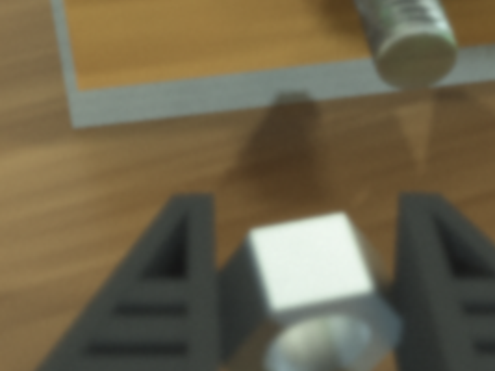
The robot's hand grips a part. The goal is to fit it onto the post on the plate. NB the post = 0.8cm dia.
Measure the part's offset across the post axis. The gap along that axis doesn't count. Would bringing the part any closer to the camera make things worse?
No
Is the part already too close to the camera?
No
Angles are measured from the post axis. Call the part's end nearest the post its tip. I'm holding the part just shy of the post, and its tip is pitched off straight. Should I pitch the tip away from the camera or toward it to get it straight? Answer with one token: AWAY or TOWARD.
AWAY
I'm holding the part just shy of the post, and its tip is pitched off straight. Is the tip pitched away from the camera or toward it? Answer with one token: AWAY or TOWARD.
TOWARD
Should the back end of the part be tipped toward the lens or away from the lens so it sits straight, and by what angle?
Toward the lens, 4°
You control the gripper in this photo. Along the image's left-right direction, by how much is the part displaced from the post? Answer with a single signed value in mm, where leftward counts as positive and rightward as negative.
+14.8 mm
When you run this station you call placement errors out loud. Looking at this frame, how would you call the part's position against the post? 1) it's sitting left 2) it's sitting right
1
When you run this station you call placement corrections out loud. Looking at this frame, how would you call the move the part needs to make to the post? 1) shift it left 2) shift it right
2
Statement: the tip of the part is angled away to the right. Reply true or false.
false
